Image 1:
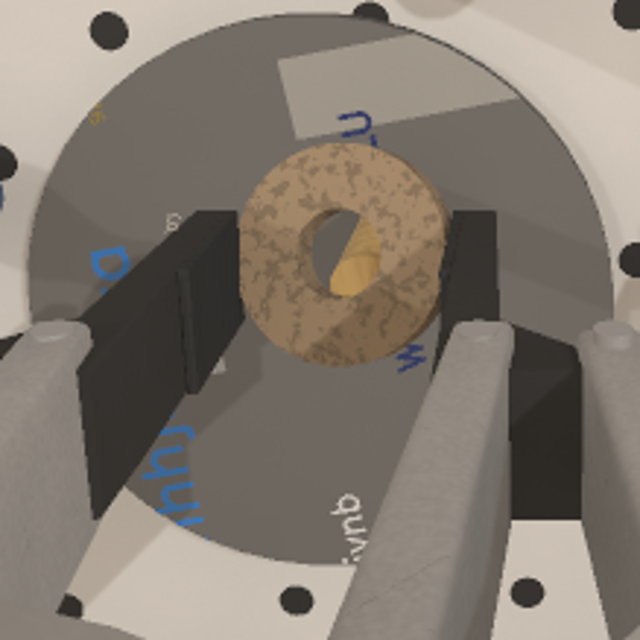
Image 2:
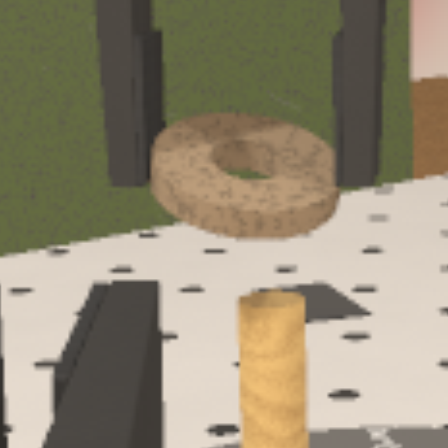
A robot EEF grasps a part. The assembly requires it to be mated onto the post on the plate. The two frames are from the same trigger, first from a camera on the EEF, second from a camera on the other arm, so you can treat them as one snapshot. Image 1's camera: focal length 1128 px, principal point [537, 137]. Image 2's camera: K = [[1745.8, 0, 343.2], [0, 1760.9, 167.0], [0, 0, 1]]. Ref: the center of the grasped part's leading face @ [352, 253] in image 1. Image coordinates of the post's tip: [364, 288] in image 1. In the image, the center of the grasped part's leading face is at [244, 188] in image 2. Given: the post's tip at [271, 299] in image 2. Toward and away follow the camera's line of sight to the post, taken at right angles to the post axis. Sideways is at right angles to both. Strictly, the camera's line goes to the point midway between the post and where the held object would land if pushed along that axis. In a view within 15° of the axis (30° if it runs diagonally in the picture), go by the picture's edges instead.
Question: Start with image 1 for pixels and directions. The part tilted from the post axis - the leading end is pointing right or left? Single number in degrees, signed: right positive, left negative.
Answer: 18.2

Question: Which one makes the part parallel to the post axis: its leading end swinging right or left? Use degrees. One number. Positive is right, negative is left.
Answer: -18.2

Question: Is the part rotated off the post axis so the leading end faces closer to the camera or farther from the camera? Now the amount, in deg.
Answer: farther, 12.7 deg

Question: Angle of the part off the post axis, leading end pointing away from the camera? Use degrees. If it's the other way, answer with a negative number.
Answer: 12.7

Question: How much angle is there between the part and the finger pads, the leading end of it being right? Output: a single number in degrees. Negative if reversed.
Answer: 11.4

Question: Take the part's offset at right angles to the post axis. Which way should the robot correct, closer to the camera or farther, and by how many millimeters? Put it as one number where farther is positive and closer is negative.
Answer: +14.9 mm
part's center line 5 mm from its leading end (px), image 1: [340, 253]
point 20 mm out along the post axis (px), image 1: [347, 332]
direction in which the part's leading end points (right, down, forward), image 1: [0.20, 0.10, 0.98]
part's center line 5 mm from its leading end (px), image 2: [247, 165]
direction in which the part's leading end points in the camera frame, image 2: [-0.15, 0.86, 0.49]
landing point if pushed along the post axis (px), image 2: [248, 320]
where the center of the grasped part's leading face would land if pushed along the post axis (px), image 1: [373, 208]

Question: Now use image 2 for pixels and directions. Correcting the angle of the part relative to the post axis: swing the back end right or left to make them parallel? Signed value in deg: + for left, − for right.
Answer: 8.5

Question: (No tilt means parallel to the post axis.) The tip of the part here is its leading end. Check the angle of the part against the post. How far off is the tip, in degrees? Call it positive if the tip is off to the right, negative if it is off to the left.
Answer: -8.5°

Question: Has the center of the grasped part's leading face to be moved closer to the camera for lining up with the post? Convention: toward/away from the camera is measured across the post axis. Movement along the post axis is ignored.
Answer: no

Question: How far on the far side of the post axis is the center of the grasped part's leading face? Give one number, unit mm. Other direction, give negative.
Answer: -14.9
